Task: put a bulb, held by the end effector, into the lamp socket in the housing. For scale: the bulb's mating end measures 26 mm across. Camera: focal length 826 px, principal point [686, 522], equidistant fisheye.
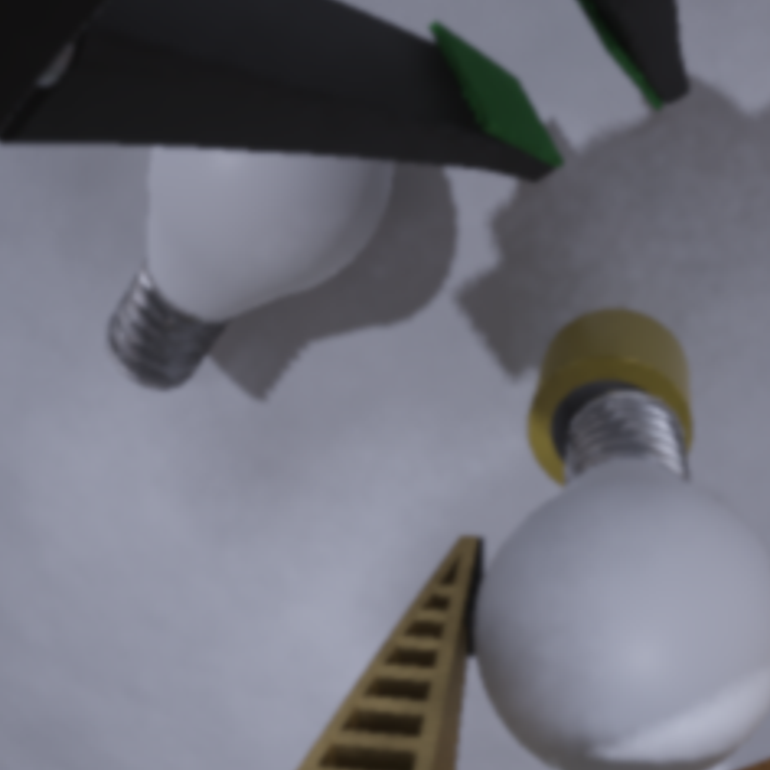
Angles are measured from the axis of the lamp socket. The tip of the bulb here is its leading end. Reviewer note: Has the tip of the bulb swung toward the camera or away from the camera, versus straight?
The tip has swung 3.9° toward the camera.

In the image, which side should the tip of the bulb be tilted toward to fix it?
Right

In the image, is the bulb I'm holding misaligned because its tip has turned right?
No

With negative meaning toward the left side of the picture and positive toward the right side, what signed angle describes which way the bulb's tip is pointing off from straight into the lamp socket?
-3.0°

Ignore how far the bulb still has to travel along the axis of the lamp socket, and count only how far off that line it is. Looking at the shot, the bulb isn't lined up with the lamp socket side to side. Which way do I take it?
Left

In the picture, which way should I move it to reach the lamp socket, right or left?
left

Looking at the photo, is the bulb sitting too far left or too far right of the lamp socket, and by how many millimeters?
Too far right, 3.7 mm
